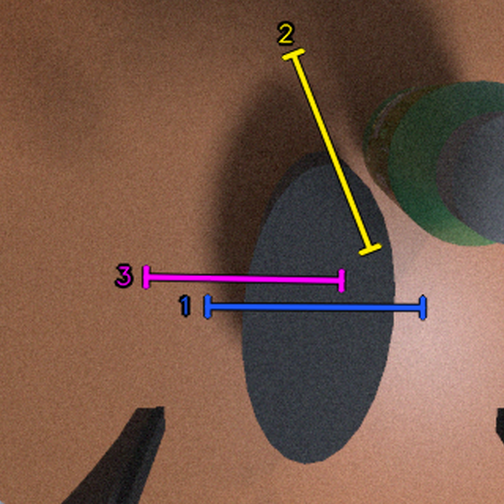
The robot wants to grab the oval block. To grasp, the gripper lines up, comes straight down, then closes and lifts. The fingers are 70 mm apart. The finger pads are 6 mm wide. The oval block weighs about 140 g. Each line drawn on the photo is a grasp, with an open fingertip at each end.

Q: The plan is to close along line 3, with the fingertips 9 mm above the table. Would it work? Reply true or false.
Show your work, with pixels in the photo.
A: Open fingertips: [146, 277] and [341, 280]
Way in: a finger hits the oval block at [356, 324].
Answer: false
